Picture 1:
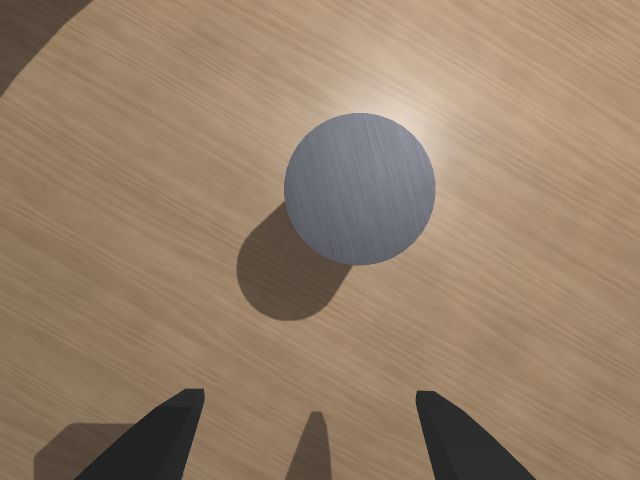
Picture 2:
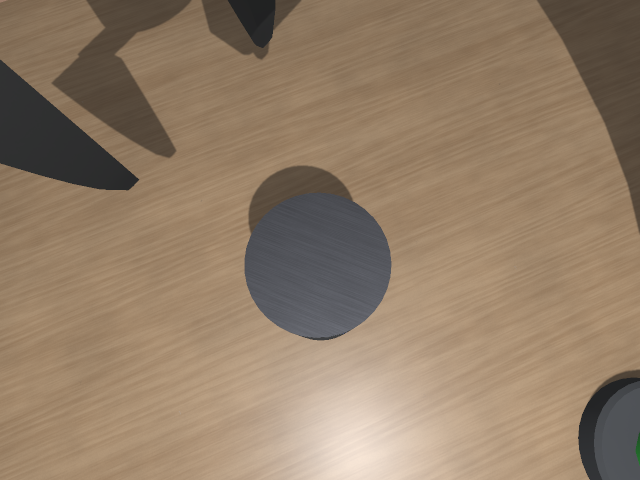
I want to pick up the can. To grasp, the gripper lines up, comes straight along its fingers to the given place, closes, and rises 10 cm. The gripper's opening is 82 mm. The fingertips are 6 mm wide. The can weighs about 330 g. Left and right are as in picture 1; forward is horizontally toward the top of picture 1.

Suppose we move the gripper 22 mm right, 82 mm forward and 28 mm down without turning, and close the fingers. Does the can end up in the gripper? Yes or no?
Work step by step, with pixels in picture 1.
Open fingertips: (269, 187) and (445, 191)
Their height above the table: 112 mm
Way in: clear.
The fingers overlap it by 12 mm from their tips.
Width at the pads: 65 mm
Once gripped, the pads press on it head-on.
Weight: about 330 g
Center of mass: (346, 201)
The pads can hold that.
Answer: Yes
